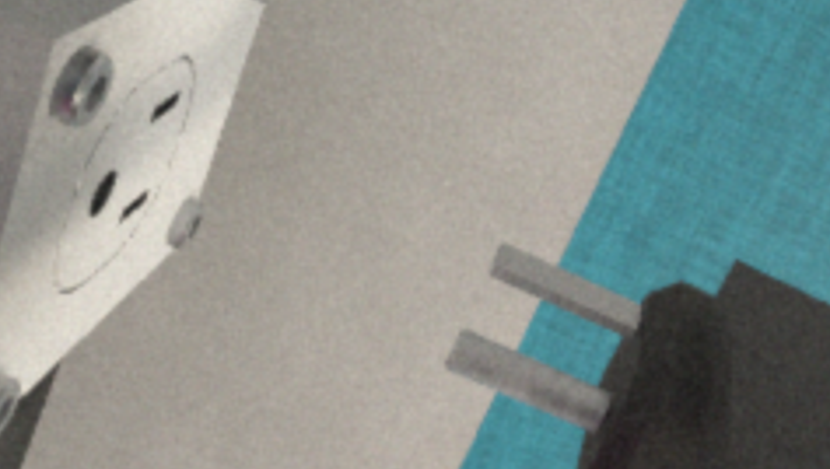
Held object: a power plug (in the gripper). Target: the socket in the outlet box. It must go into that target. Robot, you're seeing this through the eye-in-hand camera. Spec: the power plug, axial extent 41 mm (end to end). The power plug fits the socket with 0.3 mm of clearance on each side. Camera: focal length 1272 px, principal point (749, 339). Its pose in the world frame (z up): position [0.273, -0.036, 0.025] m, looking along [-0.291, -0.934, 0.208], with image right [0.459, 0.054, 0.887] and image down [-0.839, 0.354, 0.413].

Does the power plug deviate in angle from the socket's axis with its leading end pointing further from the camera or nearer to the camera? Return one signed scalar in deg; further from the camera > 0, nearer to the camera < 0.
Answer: 0

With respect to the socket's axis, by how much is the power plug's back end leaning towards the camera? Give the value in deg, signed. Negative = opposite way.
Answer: 0

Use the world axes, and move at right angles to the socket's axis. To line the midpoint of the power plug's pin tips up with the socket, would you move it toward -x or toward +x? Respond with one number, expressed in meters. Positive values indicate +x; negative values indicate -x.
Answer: 0.0000

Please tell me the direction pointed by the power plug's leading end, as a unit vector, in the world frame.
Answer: [0.00, 0.00, -1.00]

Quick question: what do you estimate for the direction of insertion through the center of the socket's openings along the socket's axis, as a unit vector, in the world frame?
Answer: [0.00, 0.00, -1.00]

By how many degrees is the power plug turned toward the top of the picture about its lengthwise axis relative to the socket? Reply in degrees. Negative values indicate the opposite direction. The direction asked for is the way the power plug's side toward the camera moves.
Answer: 0

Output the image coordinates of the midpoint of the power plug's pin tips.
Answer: (464, 322)

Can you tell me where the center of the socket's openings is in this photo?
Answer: (128, 173)

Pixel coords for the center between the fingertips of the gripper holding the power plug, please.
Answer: (723, 405)

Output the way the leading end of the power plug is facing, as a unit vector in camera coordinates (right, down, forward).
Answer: [-0.89, -0.41, -0.21]

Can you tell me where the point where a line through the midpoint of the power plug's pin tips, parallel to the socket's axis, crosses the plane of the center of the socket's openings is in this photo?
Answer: (128, 173)

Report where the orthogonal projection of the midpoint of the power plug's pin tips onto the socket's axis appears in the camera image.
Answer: (464, 322)
